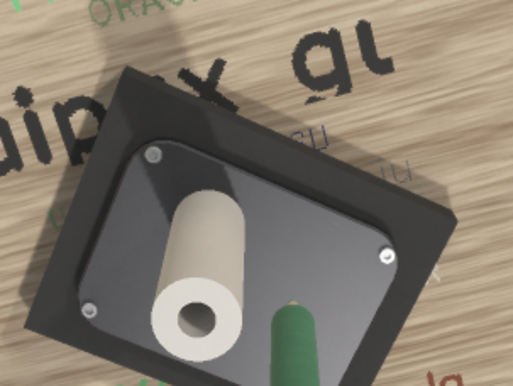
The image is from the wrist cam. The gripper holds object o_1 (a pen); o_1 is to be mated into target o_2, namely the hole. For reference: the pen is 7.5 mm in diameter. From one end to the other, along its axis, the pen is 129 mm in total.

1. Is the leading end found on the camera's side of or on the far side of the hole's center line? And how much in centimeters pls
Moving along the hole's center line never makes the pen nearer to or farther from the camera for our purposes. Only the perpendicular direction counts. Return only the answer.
Camera's side, 2.0 cm
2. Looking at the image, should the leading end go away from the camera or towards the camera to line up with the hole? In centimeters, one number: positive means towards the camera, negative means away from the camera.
-2.0
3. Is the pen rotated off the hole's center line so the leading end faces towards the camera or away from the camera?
Away
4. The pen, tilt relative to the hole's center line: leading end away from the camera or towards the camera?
Away
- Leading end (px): (292, 301)
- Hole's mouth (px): (196, 320)
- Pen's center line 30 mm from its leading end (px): (294, 365)
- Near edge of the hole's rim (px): (197, 302)
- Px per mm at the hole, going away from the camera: 4.3
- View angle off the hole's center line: 23°
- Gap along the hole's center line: 3.7 cm
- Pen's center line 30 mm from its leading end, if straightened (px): (297, 371)
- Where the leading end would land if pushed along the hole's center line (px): (287, 237)
